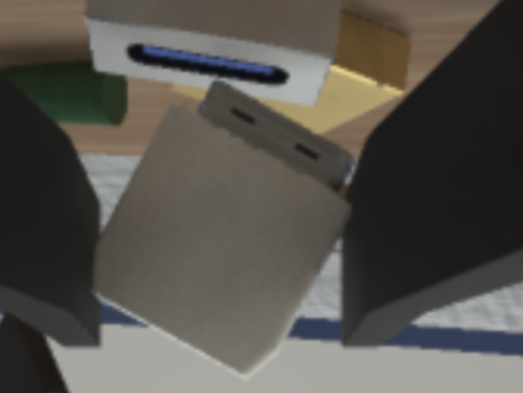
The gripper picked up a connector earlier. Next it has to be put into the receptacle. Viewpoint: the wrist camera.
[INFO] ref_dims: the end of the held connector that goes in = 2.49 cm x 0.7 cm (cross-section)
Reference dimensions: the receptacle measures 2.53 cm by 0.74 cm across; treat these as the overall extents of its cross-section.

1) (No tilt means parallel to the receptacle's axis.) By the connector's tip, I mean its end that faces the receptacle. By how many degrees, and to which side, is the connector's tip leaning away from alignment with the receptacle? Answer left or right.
21 degrees, right
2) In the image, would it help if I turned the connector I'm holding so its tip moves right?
No
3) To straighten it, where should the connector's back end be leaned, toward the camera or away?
It should be leaned toward the camera.
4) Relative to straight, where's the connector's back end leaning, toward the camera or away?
It's leaning away from the camera.
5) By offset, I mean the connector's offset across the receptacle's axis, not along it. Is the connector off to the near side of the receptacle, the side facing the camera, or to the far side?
near
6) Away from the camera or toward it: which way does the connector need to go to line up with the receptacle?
away
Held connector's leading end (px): (284, 122)
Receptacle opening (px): (207, 65)
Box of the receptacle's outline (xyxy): [126, 44, 288, 85]
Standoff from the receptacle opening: 7.7 mm
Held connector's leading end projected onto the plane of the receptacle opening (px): (291, 72)
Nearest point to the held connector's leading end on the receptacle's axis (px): (201, 115)
